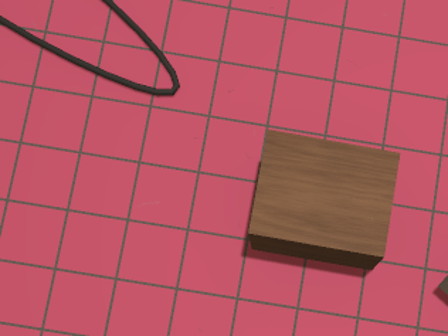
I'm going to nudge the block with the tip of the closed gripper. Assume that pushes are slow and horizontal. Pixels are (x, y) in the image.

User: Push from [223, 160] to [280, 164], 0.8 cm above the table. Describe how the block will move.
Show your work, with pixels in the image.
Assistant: In the image, it goes mostly right.
The center of mass is at [322, 203]. Projected to the push's height, it's at [321, 208].
The push's line passes above the center of mass.
Pushing right, above the center of mass, turns it clockwise.
Answer: It slides, and turns clockwise by about 5° (seen from above).
